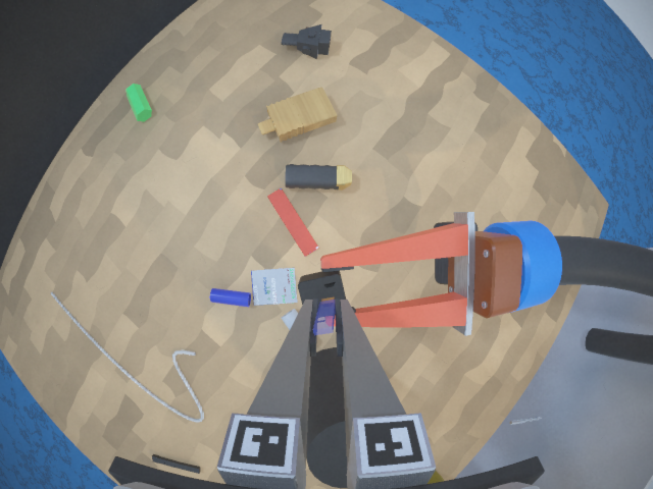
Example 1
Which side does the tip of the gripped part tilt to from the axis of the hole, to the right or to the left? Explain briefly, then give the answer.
Tip at [328, 299]
30 mm back along its center line: [324, 323]
If it were straight, that would be at [329, 322]
The difference has a component of 5.2 px to the left
At about 2.46 px/mm, that's 5.2 / 2.46 = 2.1 mm
Its tail end leans asin(2.1 / 30) = 4° that way, so its tip points to the right
Answer: right

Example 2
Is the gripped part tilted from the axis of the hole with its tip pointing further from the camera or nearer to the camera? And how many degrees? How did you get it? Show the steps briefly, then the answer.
Tip at [328, 299]
30 mm back along its center line: [324, 323]
If it were straight, that would be at [329, 322]
The difference has a component of 0.8 px further from the camera
At about 2.24 px/mm, that's 0.8 / 2.24 = 0.4 mm
Its tail end leans asin(0.4 / 30) = 1° that way, so its tip points nearer to the camera
Answer: nearer, 1 deg
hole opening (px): [329, 285]
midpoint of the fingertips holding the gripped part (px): [326, 304]
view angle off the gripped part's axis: 19 deg
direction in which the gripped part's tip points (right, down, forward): [0.06, -0.15, 0.99]
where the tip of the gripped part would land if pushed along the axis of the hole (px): [327, 287]
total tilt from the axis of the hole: 4 deg
